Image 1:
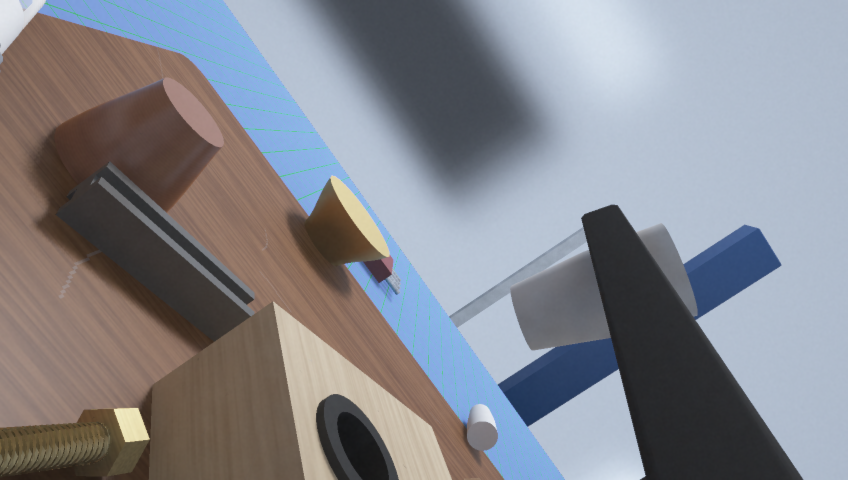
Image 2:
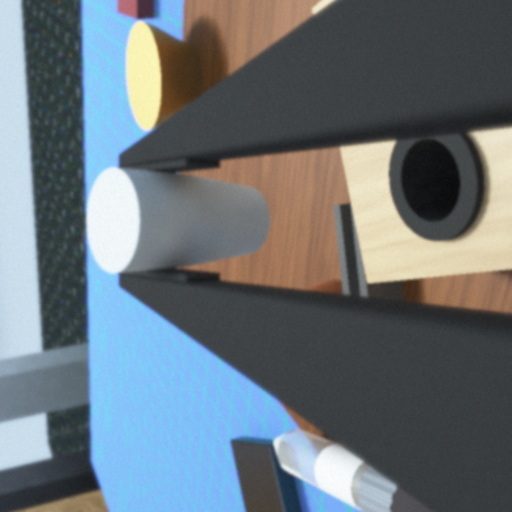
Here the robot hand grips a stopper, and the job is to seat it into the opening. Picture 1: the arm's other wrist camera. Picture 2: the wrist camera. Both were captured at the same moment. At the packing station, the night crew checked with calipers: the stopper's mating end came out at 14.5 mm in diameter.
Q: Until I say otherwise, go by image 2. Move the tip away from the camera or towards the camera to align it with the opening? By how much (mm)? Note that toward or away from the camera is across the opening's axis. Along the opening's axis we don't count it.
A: Towards, 3.2 mm
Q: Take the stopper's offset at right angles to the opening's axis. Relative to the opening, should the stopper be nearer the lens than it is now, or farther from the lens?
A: Nearer
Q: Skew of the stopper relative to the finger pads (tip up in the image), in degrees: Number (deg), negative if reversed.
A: 0.0
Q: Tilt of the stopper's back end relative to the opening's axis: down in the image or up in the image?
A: Up
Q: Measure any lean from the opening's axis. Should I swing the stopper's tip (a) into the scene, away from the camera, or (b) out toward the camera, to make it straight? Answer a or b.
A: b
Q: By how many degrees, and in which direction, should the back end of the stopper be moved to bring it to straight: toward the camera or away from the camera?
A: 15.3°, away from the camera
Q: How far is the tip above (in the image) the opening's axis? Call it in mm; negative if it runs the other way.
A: -2.5
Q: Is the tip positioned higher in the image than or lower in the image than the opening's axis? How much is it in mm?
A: Lower, 2.5 mm
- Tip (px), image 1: (522, 317)
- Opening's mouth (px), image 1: (363, 450)
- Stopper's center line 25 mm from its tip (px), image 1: (672, 270)
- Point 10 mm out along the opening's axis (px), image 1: (411, 419)
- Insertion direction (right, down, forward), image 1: [-0.82, 0.56, 0.10]
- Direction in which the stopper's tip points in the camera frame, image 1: [-0.91, 0.33, 0.24]
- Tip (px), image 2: (246, 220)
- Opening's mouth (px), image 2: (428, 180)
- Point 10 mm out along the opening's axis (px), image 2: (382, 186)
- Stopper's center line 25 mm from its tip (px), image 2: (117, 220)
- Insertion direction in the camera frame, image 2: [0.94, -0.13, 0.31]
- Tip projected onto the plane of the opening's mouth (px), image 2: (418, 195)
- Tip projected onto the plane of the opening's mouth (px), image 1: (352, 429)
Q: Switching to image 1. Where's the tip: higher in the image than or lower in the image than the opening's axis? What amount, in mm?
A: Higher, 4.1 mm
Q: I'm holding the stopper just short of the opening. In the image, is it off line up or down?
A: up
